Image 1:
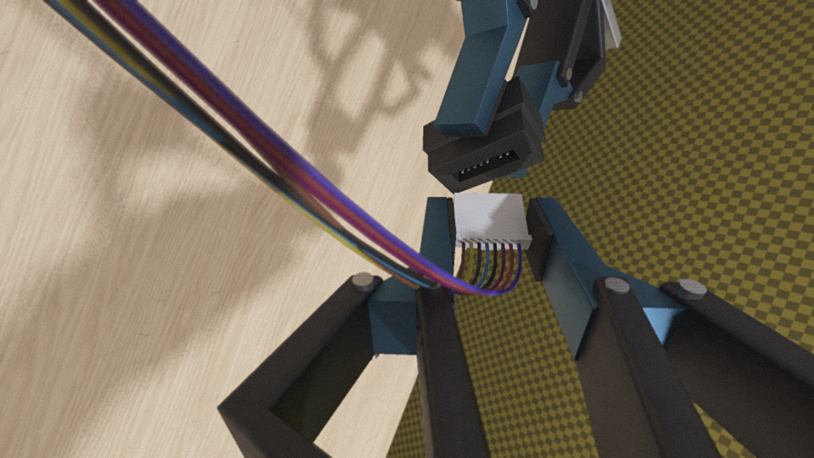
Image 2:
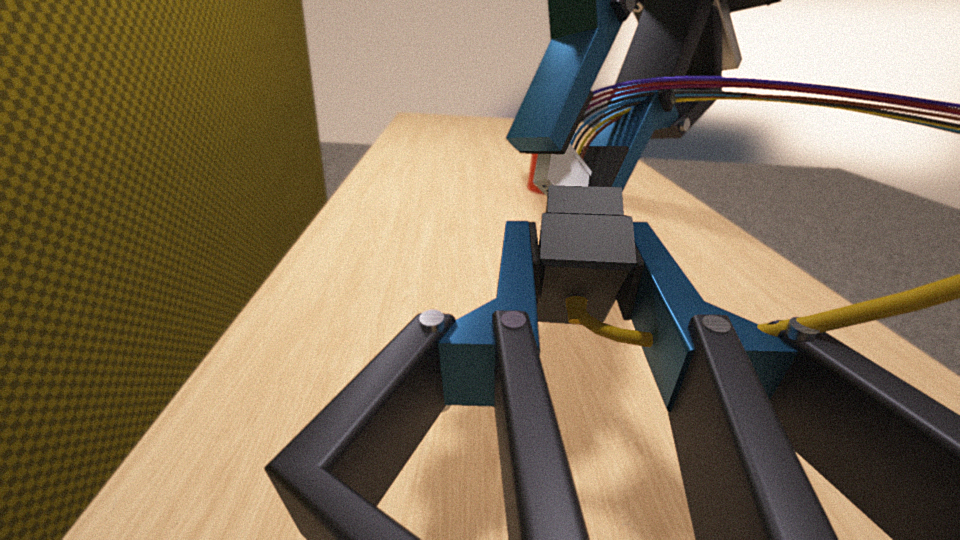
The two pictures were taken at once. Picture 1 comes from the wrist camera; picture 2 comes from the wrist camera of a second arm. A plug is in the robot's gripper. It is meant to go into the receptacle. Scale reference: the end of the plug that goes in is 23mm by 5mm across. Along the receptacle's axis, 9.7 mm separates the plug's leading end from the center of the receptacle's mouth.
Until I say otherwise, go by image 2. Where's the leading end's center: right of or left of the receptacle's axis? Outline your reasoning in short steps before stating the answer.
Leading end at (559, 201), receptacle at (575, 225)
Gap along the axis ≈ 9.7 mm
Pushed straight in, it lands at (559, 228)
Its miss has a component of 16.2 px left
Scale that way ≈ 3.46 px/mm
Offset = 16.2 / 3.46 = 4.7 mm
Final answer: Left

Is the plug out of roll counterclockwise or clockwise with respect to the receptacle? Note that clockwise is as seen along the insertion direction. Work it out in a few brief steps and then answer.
Across its leading end, its midline runs from (552, 203) to (566, 200)
Matched to the receptacle, that would run from (551, 200) to (567, 202)
So it's rolled about 35° clockwise
Final answer: Clockwise

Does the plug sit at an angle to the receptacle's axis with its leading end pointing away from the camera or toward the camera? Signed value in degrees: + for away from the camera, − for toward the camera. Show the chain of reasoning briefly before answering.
Leading end at (559, 201)
10 mm back along its center line: (563, 175)
If it were straight, that would be at (559, 176)
The difference has a component of 0.9 px toward the camera
At about 2.07 px/mm, that's 0.9 / 2.07 = 0.4 mm
Its tail end leans asin(0.4 / 10) = 2° that way, so its leading end points away from the camera
Final answer: 2

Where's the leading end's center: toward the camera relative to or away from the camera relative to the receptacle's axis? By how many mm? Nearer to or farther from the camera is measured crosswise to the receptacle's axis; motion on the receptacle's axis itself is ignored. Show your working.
Image 2: leading end at (559, 201), receptacle at (575, 225)
Image 1: leading end at (486, 197), receptacle at (484, 167)
Let g be the gap along the axis, d the offset away from image 2's camera, and s the offset to the right in image 2
s ≈ -4.7 mm
In image 2 it looks 7.3 mm out along the axis: 0.83 g - 0.55 d - 0.01 s = 7.3
In image 1 it looks -0.1 mm across the axis (right is positive): -0.95 d - 0.3 s = -0.1
Solving: g = 9.8 mm, d = 1.6 mm
Final answer: 1.6 mm away

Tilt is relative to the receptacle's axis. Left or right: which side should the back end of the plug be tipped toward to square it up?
Left

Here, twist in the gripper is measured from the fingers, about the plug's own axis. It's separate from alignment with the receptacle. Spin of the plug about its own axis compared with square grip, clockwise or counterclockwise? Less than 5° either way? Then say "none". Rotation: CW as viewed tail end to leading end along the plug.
none
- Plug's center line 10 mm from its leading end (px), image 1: (488, 220)
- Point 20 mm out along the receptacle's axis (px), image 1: (488, 215)
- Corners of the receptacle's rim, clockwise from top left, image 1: (451, 174), (513, 149), (520, 158), (459, 182)
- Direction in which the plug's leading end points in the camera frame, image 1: [0.06, -0.81, 0.59]
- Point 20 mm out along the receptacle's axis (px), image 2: (574, 171)
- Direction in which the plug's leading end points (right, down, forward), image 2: [-0.20, 0.90, -0.39]
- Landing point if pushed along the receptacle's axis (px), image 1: (484, 175)
